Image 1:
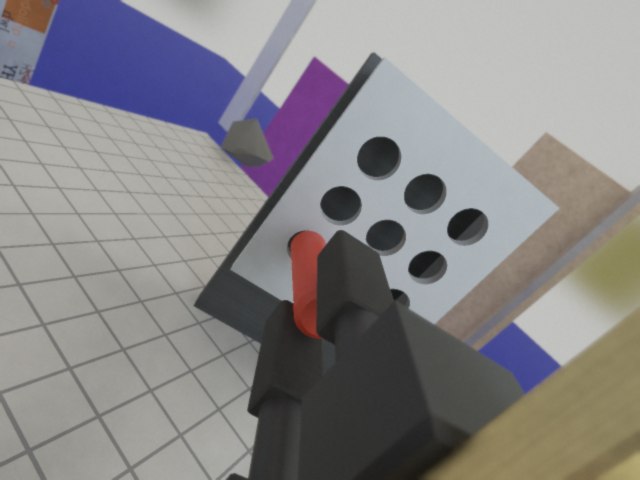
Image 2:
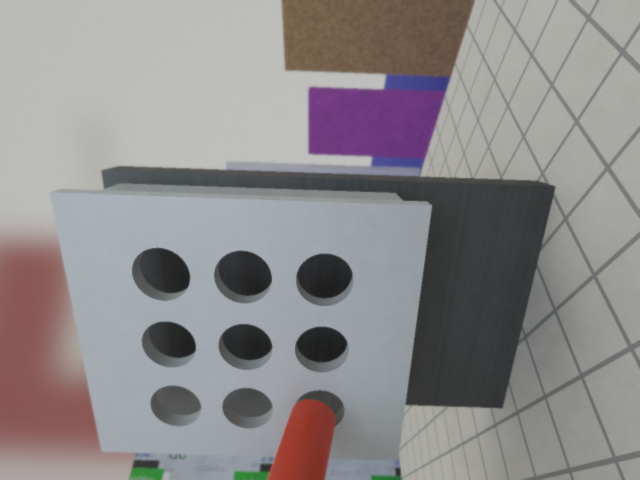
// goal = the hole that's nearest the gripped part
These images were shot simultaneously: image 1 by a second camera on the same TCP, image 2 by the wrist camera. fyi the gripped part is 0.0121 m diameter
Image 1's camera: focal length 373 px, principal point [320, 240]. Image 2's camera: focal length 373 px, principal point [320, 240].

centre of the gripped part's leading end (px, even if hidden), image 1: [308, 246]
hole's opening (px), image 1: [306, 248]
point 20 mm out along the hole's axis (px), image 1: [303, 279]
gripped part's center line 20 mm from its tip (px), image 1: [312, 267]
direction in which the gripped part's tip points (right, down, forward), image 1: [-0.09, -0.28, 0.95]
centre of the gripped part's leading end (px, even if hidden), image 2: [314, 413]
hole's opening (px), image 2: [319, 410]
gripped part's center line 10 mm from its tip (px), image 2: [305, 445]
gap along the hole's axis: 1.0 mm
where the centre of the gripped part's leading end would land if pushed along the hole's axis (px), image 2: [314, 411]
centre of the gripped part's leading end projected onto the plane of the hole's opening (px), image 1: [308, 245]
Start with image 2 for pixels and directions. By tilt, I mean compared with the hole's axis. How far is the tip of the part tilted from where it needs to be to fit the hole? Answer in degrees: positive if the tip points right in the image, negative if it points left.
+10°
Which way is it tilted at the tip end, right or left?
right
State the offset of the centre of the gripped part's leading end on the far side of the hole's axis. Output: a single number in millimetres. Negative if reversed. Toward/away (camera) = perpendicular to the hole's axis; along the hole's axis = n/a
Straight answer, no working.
0.1
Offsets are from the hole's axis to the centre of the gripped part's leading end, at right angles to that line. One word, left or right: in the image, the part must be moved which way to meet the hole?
right
